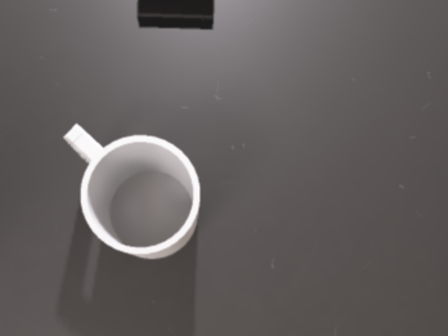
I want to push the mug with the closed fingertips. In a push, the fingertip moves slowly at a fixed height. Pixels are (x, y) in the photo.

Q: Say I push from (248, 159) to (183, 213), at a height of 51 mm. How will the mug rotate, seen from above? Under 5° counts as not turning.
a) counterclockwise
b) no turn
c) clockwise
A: c
